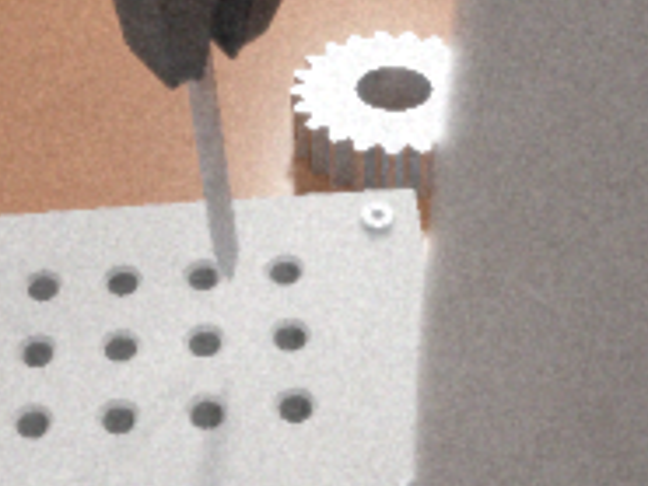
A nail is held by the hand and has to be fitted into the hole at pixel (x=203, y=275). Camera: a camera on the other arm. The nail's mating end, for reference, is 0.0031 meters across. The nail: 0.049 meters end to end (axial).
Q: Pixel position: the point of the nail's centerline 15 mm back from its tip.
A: (215, 178)
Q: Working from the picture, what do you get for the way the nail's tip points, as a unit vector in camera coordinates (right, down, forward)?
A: [0.06, 0.75, 0.65]
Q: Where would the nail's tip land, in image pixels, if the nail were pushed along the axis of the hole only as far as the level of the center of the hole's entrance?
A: (234, 319)
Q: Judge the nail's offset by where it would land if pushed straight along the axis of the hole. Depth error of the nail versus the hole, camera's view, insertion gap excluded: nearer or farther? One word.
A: nearer
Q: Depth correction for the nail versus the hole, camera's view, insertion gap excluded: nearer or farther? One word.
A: farther
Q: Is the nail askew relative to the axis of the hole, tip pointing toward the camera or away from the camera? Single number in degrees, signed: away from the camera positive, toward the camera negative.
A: -11
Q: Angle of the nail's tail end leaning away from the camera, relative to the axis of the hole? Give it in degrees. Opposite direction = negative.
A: 11
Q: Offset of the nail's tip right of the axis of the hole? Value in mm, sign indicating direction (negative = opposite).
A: 3
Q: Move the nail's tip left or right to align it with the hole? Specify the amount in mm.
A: Left, 3 mm
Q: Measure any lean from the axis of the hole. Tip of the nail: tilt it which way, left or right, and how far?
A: 2° to the left
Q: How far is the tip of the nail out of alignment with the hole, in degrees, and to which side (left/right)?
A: 2 degrees, right
